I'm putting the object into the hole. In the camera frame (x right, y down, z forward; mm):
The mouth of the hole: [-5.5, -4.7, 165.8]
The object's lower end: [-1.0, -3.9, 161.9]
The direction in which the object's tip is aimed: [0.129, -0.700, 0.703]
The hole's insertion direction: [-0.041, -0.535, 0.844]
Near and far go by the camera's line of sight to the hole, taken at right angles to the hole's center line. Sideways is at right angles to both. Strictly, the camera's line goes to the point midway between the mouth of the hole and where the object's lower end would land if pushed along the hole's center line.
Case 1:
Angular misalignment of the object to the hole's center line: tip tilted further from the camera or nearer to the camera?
nearer

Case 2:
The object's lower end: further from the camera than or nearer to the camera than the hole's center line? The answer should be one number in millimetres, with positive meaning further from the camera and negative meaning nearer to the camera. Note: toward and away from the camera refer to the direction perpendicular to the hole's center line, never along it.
-1.3

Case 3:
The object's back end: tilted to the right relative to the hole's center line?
no

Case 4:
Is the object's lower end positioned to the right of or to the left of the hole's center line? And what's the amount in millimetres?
right, 4.4 mm
